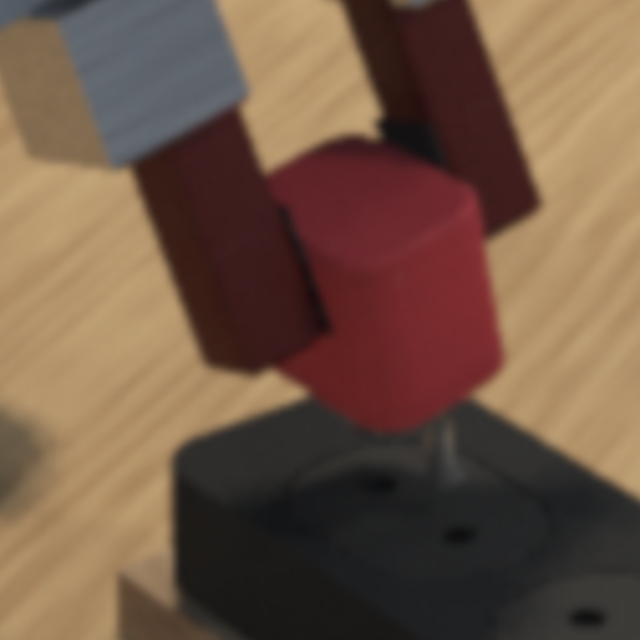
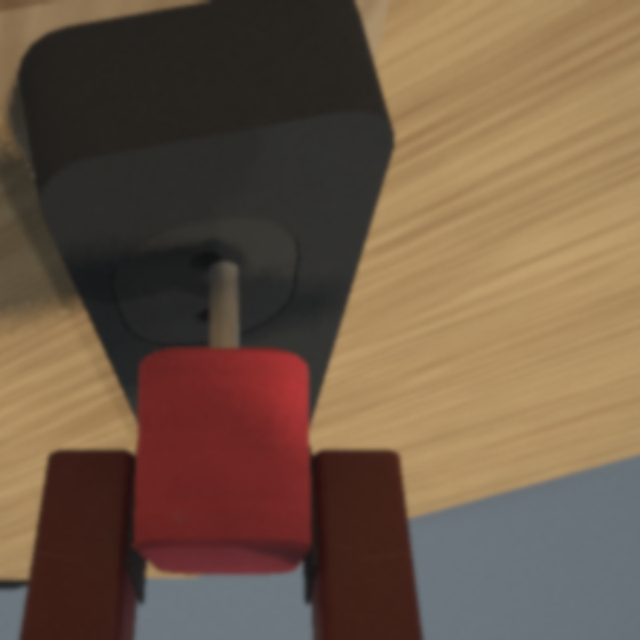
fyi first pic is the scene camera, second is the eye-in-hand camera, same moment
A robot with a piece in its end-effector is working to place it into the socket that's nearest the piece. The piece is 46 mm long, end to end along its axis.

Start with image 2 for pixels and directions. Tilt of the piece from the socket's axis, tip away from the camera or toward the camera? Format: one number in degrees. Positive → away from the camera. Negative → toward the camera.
+1
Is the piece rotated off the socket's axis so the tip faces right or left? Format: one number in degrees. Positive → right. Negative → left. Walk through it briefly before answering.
Tip at (225, 297)
30 mm back along its center line: (224, 467)
If it were straight, that would be at (262, 463)
The difference has a component of 37.8 px left
At about 6.16 px/mm, that's 37.8 / 6.16 = 6.1 mm
Its rear end leans asin(6.1 / 30) = 12° that way, so its tip points right
Answer: +12
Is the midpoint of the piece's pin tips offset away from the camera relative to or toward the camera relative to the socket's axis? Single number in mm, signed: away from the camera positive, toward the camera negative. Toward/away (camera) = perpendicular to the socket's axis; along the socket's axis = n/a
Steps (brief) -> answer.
Image 2: tip at (225, 297), socket at (207, 291)
Image 1: tip at (405, 457), socket at (417, 508)
Let g be the gap along the axis, d the offset away from image 2's camera, and s the offset to the right in image 2
s ≈ 2.9 mm
In image 2 it looks 1.6 mm out along the axis: 0.88 g + 0.48 d - 0.01 s = 1.6
In image 1 it looks 7.4 mm out along the axis: 0.88 g - 0.36 d + 0.33 s = 7.4
Solving: g = 5.0 mm, d = -5.7 mm
Answer: -5.7
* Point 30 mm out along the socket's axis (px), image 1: (418, 323)
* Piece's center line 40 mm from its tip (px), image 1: (360, 228)
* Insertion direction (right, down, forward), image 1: [-0.01, 0.95, 0.32]
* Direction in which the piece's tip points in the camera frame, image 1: [0.16, 0.89, 0.43]
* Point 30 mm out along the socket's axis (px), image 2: (241, 448)
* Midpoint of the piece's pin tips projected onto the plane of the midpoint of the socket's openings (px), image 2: (219, 270)
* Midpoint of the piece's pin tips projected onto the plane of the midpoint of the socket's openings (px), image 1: (405, 487)
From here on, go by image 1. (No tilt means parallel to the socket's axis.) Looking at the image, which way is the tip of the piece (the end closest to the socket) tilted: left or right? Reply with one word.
right
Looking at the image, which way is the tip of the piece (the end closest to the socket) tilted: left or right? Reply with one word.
right
